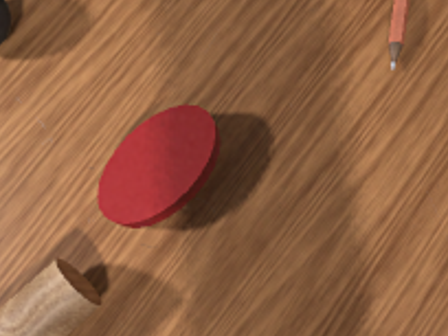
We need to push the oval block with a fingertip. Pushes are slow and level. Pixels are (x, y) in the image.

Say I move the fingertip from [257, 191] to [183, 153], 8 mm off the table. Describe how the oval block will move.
It slides, and turns counterclockwise by about 20° (seen from above).

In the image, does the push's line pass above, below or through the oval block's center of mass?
Above it

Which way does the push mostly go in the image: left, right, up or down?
left
